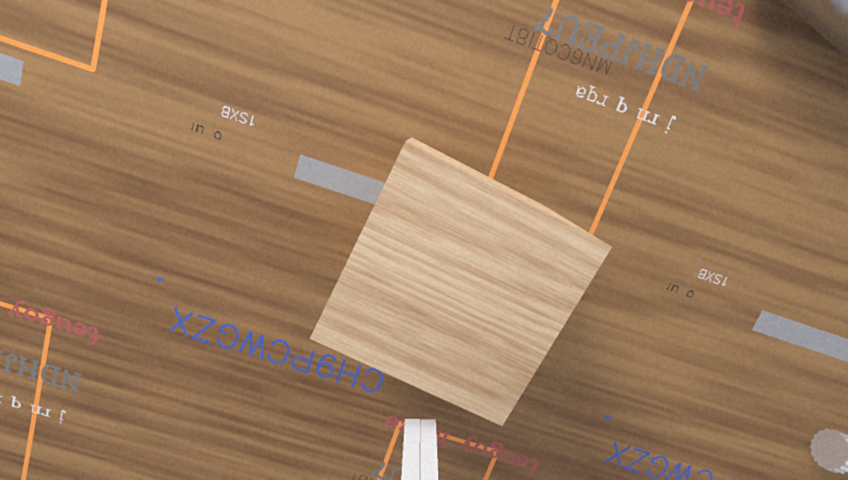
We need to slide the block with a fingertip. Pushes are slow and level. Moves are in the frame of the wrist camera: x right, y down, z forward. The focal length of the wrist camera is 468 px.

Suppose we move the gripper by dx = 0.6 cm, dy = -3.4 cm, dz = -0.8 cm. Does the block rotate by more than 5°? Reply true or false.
false

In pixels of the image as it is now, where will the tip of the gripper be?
[443, 329]

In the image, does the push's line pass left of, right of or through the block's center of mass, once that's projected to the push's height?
Through it
